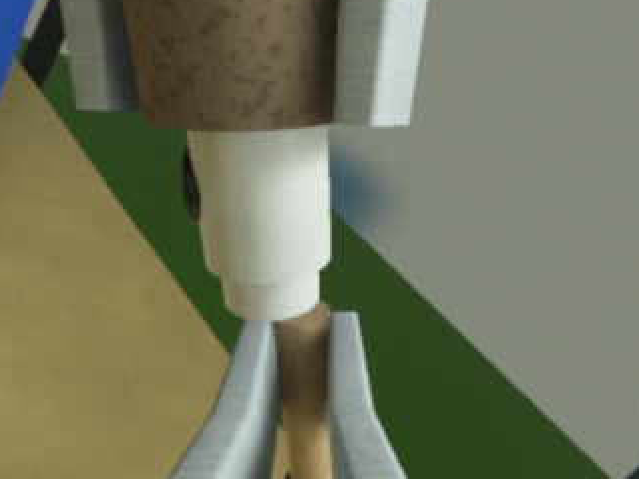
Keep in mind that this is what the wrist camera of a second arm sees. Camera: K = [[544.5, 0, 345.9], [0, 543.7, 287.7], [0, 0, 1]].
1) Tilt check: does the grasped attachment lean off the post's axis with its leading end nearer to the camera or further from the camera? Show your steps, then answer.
If it were straight, the grasped attachment would be seen about 65° from end-on
It's seen about 62° from end-on
Its tail end leans 65 - 62 = 3° nearer to the camera, so its leading end points further from the camera
Final answer: further
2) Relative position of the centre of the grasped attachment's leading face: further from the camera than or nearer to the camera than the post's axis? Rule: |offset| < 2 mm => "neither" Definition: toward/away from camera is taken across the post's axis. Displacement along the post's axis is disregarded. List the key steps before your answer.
Leading end at (272, 298), post at (300, 311)
Gap along the axis ≈ 9.2 mm
Pushed straight on, it lands at (277, 341)
Its miss has a component of 27.8 px nearer to the camera
Scale that way ≈ 2.32 px/mm
Offset = 27.8 / 2.32 = 12.0 mm
Final answer: nearer
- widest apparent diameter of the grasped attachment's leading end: 94 px
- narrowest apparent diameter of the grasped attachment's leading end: 43 px
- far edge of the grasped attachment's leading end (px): (271, 278)
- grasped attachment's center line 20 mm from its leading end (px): (263, 193)
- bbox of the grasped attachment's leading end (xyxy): [225, 278, 318, 321]
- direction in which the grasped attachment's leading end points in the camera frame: [0.01, 0.89, 0.45]
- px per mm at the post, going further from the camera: 2.1
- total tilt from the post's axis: 3°
